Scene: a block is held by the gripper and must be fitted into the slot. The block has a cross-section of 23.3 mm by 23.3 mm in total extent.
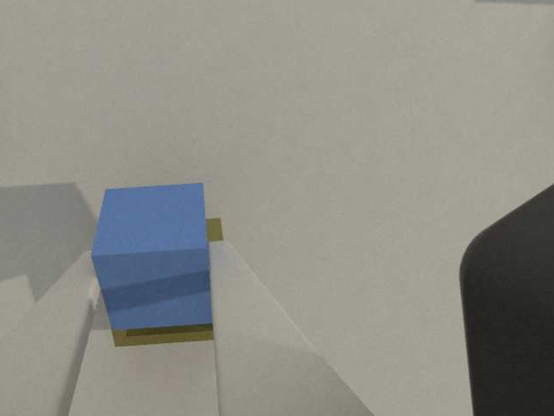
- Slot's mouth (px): (165, 297)
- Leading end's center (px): (160, 224)
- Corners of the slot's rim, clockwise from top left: (110, 261), (210, 254), (215, 330), (125, 336)
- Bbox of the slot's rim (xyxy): [110, 254, 215, 336]
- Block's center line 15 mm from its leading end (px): (157, 264)
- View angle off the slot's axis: 38 degrees
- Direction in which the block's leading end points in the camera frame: [-0.05, -0.64, 0.77]
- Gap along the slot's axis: 3.1 mm
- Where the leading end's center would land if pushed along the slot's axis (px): (160, 218)
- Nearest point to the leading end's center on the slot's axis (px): (165, 304)
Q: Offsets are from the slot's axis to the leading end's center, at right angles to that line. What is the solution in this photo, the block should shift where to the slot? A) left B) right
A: B
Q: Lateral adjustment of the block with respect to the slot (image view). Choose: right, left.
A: Right
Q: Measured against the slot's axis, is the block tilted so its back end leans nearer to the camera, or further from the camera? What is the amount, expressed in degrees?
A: 9 degrees further
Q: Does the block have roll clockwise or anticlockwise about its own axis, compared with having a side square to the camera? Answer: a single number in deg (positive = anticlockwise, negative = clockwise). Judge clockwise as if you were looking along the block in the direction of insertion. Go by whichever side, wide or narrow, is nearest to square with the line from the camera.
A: 9
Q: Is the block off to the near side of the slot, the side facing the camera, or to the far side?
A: near
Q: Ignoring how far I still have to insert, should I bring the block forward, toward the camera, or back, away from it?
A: I should bring it back.
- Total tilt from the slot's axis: 9 degrees
